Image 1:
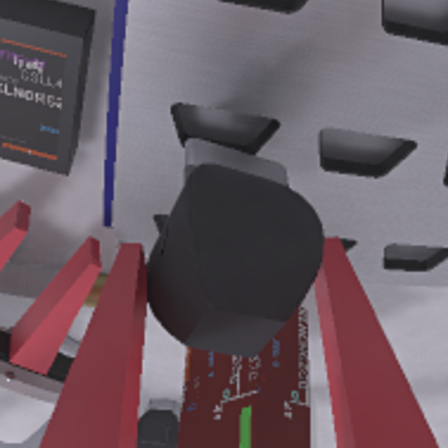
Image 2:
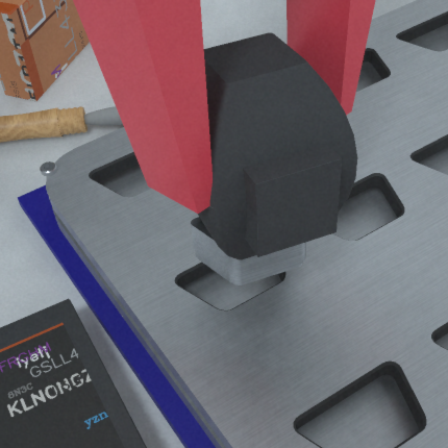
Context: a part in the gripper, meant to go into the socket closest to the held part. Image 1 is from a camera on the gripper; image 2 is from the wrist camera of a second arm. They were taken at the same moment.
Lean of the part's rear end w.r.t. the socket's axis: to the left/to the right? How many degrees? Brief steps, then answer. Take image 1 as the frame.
Tip at (227, 171)
50 mm back along its center line: (232, 311)
If it were straight, that would be at (218, 323)
The difference has a component of 12.4 px to the right
At about 4.15 px/mm, that's 12.4 / 4.15 = 3.0 mm
Its rear end leans asin(3.0 / 50) = 3° that way, so its tip points to the left
=> 3° right
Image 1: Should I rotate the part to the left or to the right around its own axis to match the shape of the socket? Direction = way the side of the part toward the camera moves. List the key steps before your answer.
Across its tip, its midline runs from (180, 157) to (272, 184)
Matched to the socket, that would run from (178, 164) to (275, 177)
So it's rolled about 12° to the right
=> Left
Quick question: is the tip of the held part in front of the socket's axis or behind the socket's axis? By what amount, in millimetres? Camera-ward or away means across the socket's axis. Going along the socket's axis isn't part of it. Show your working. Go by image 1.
Image 1: tip at (227, 171), socket at (221, 133)
Image 2: tip at (257, 257), socket at (237, 273)
Let g be the gap along the axis, d the offset away from image 1's camera, and s the offset to the right in image 1
s ≈ 2.6 mm
In image 1 it looks 11.1 mm out along the axis: 0.72 g + 0.7 d - 0.01 s = 11.1
In image 2 it looks 4.5 mm out along the axis: 0.64 g - 0.57 d + 0.51 s = 4.5
Solving: g = 10.0 mm, d = 5.6 mm
=> 5.6 mm behind
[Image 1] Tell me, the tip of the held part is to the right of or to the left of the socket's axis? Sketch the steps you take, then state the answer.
Tip at (227, 171), socket at (221, 133)
Gap along the axis ≈ 10.0 mm
Pushed straight in, it lands at (229, 146)
Its miss has a component of 8.3 px to the right
Scale that way ≈ 3.22 px/mm
Offset = 8.3 / 3.22 = 2.6 mm
=> Right
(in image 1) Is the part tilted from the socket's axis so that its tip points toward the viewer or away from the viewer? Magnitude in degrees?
7° away
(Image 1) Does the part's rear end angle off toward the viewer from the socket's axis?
Yes
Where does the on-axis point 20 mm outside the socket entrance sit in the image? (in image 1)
(217, 184)
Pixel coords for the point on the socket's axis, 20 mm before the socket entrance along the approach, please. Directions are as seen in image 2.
(236, 225)
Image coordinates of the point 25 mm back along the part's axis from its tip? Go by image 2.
(255, 181)
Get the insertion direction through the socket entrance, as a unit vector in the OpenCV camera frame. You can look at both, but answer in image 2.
[0.06, 0.60, 0.80]
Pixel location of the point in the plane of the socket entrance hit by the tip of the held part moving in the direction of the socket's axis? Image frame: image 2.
(257, 280)
